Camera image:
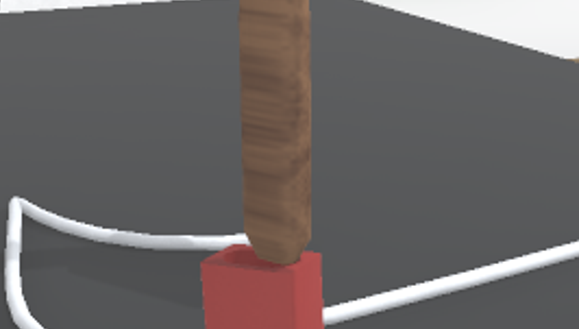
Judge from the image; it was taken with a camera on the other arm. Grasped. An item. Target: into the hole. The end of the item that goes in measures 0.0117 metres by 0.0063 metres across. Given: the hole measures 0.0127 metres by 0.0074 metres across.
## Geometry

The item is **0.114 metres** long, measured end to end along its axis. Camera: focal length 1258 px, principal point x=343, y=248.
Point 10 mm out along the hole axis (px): x=256, y=195
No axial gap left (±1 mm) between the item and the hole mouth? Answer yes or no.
Yes
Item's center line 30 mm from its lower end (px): x=274, y=63
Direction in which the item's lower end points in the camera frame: [0.00, 0.95, 0.32]
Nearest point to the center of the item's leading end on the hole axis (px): x=260, y=256
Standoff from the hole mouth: 0.3 mm
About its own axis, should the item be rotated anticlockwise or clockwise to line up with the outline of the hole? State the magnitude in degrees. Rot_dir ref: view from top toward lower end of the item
Anticlockwise, 12.7°
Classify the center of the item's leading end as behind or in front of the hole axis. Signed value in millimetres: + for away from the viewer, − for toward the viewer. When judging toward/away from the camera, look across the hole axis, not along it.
-1.5
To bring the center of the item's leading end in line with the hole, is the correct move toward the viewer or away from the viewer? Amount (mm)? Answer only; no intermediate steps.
Away, 1.5 mm
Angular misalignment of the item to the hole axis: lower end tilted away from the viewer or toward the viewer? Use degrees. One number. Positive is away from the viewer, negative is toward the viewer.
1.5
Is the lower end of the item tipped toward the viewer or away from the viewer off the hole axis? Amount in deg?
Away, 1.5°
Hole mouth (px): x=260, y=258
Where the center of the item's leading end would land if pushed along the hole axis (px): x=277, y=260
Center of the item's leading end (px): x=277, y=258
